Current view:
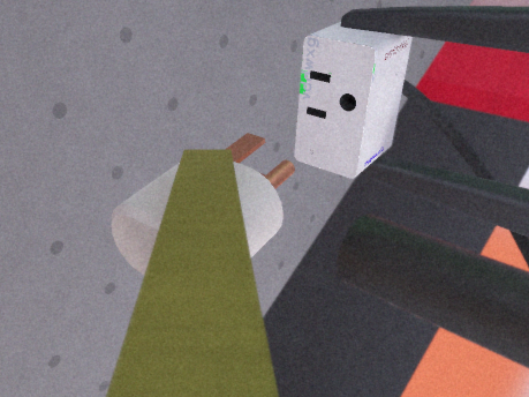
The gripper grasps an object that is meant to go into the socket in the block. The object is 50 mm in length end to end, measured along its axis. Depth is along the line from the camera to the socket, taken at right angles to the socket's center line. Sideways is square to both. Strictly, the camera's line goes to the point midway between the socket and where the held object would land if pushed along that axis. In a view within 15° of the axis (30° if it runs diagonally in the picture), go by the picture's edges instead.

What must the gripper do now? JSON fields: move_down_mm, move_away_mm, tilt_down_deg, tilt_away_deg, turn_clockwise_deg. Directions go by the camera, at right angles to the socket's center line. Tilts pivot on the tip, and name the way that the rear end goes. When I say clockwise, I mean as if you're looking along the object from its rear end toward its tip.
{"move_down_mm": -6.3, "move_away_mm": -5.2, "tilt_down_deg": -4, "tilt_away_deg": -4, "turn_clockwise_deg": 0}
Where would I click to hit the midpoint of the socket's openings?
[331, 98]
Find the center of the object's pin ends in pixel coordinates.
[271, 160]
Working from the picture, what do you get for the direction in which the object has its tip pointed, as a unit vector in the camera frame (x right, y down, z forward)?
[0.61, -0.51, 0.60]
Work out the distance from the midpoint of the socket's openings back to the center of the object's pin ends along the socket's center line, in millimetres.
36 mm
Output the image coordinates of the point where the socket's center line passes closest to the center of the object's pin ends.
[272, 134]
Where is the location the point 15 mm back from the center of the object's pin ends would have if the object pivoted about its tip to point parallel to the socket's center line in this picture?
[242, 180]
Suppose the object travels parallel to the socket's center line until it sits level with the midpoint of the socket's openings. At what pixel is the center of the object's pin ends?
[330, 121]
